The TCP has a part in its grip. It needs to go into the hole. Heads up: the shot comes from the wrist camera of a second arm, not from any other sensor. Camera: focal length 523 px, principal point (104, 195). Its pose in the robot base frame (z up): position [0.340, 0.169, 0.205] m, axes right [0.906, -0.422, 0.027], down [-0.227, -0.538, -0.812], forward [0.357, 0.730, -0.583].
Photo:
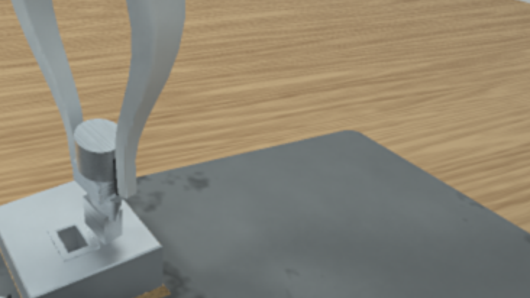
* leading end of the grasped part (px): (103, 229)
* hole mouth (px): (72, 237)
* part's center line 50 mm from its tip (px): (99, 154)
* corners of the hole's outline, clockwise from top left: (56, 230), (75, 223), (88, 244), (68, 251)
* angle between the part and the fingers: 9 degrees
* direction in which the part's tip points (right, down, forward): [0.03, 0.68, 0.73]
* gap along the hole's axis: 6.8 mm
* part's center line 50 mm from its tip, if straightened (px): (93, 143)
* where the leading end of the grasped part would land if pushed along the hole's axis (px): (104, 239)
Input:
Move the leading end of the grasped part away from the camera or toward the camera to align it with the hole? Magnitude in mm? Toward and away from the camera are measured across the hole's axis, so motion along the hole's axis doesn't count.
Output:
away, 5.2 mm
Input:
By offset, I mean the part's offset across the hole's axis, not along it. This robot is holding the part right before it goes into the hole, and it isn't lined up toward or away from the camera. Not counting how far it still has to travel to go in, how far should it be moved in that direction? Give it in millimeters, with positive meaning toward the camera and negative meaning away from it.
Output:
-5.2 mm
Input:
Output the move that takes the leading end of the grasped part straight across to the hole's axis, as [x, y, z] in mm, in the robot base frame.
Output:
[-13.3, 9.9, -1.6]
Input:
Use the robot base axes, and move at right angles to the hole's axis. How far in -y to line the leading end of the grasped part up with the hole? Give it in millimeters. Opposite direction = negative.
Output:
-9.9
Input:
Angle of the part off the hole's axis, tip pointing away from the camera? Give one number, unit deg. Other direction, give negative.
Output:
9
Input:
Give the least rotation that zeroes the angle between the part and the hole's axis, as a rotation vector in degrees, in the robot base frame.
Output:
[-9, 1, -1]
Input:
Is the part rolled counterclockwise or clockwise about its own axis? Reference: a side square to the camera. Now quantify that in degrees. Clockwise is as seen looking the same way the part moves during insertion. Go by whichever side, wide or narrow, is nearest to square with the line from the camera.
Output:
counterclockwise, 34 degrees
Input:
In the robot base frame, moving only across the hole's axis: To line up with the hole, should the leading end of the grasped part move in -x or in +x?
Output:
-x
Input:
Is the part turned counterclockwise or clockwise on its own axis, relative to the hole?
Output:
counterclockwise
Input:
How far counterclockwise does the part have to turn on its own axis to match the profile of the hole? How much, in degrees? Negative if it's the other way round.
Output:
-10
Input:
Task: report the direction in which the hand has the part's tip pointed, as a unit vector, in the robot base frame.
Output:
[0.13, 0.16, -0.98]
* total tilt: 9 degrees
